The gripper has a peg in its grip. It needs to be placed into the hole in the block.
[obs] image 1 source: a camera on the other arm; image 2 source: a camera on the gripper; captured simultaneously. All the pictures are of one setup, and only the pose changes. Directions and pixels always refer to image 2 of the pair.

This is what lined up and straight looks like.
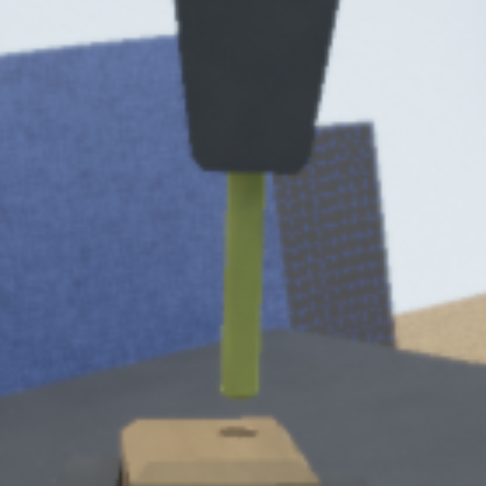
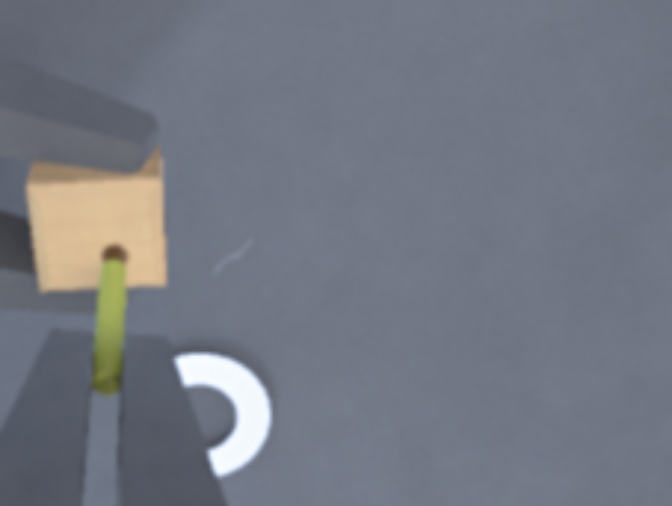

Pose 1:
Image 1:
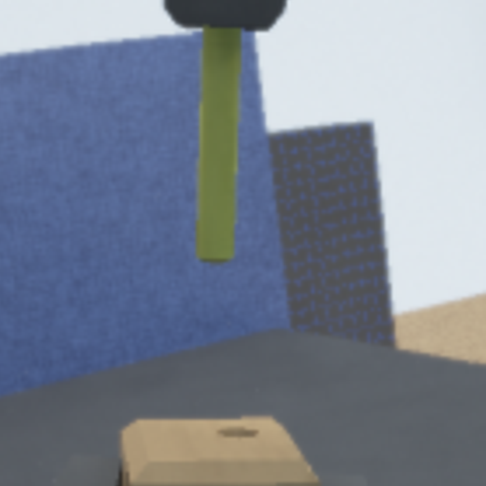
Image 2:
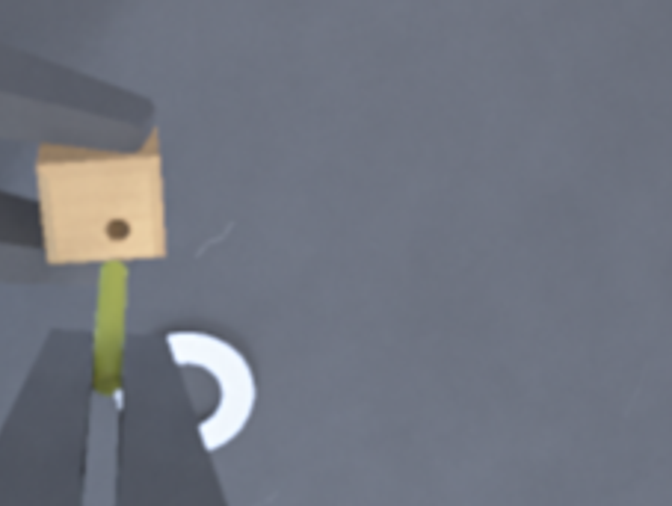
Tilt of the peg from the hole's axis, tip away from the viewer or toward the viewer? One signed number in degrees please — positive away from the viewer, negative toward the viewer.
+0.1
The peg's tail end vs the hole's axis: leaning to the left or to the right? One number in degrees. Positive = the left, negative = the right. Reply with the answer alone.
+1.9
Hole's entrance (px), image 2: (117, 230)
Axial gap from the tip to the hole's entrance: 20 mm
